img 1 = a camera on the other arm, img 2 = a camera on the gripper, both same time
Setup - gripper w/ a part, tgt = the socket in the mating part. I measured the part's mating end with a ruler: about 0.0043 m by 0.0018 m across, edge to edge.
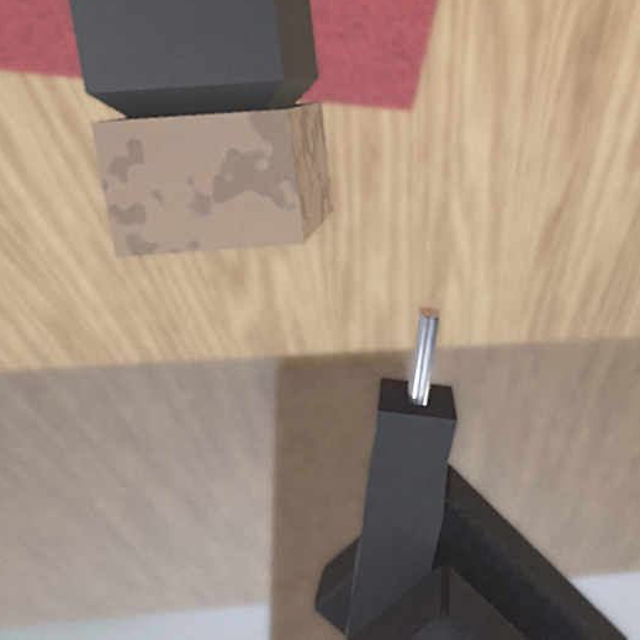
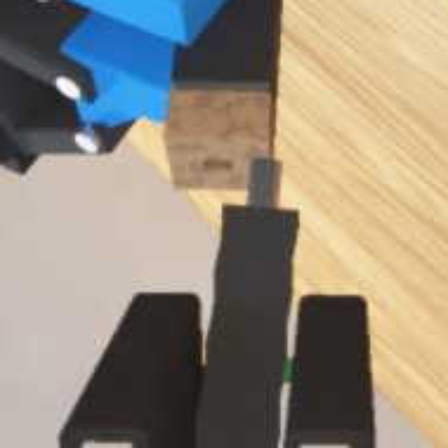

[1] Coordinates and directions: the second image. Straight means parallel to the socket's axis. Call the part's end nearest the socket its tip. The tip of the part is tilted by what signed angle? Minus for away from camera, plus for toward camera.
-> +13°

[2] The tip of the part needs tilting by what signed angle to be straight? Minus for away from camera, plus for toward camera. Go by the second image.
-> -13°

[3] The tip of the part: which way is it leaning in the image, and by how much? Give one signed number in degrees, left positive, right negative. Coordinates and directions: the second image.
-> -2°

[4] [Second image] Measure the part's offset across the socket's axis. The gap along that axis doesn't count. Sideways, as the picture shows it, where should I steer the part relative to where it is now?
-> Further left

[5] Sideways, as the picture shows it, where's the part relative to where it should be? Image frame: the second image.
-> Too far right

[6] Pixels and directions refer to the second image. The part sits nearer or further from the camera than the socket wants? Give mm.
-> Nearer, 14.4 mm.

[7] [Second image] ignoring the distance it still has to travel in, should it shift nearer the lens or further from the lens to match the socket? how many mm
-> further from the lens, 14.4 mm
